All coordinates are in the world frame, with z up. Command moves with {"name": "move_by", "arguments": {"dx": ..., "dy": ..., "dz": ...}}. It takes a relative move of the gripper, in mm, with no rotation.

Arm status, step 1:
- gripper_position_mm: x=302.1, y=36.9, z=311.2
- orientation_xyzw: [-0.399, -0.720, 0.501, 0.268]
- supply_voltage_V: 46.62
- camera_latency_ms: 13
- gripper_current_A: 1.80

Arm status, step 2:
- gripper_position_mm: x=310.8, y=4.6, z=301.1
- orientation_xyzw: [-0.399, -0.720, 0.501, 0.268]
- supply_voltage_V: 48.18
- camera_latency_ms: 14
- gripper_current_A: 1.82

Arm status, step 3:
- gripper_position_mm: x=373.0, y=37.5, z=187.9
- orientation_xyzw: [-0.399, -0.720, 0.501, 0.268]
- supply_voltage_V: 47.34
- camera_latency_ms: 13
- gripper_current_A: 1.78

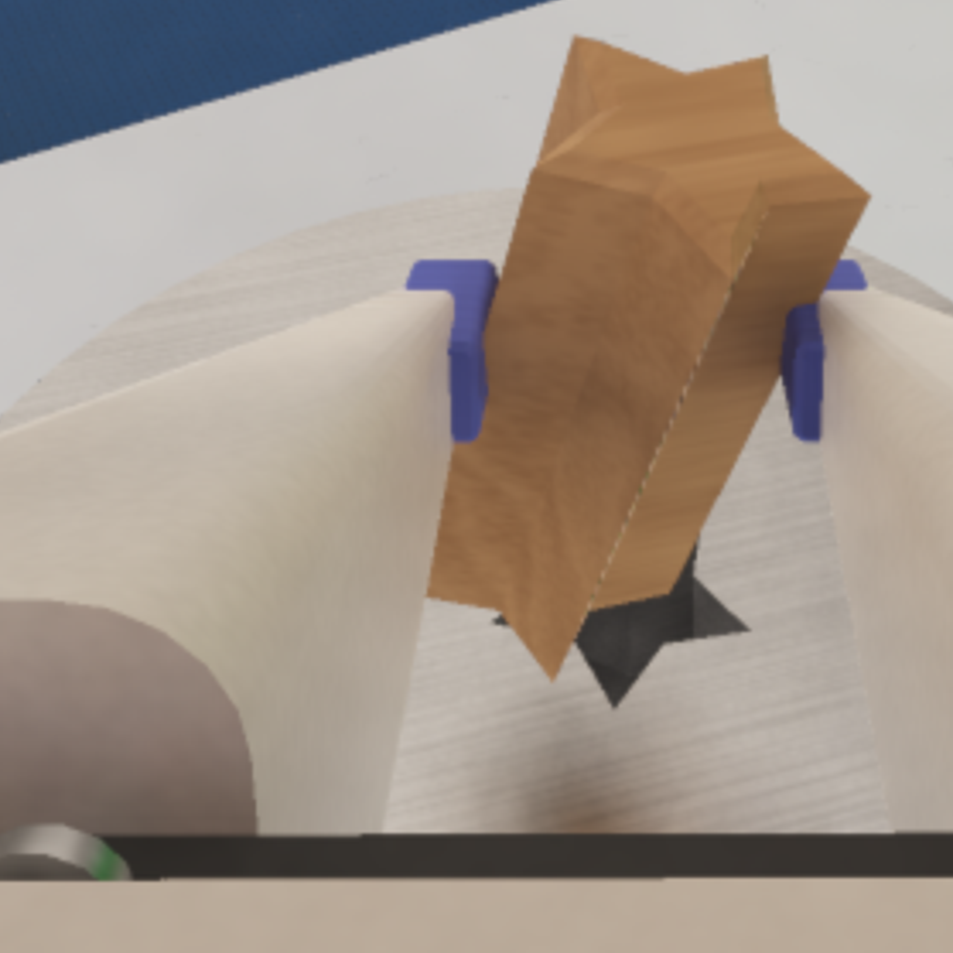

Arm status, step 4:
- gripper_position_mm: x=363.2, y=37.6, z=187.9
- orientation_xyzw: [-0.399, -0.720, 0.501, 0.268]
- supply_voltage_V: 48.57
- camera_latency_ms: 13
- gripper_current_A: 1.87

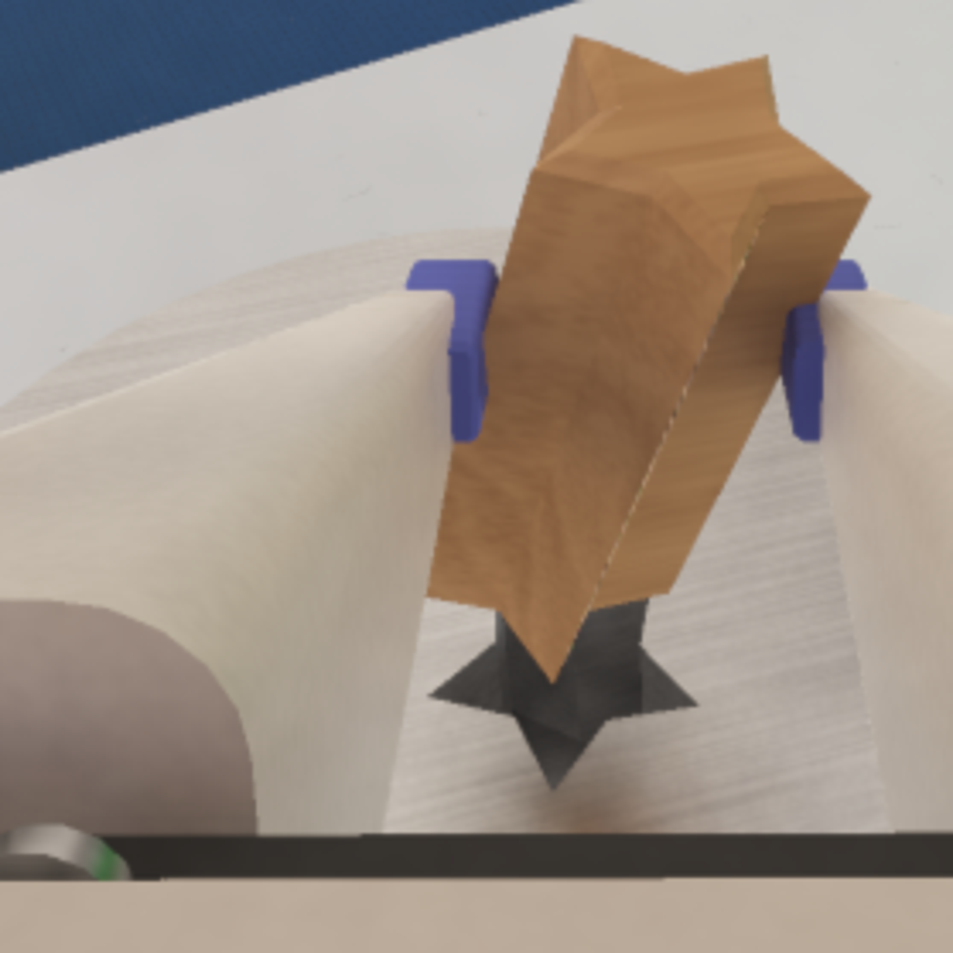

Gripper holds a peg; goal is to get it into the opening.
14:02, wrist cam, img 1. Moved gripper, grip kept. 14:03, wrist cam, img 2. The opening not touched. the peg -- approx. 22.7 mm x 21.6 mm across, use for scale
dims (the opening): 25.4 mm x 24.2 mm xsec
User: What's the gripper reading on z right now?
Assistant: 187.9 mm
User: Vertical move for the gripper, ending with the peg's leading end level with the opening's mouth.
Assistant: {"name": "move_by", "arguments": {"dx": 0.0, "dy": 0.0, "dz": -17.2}}
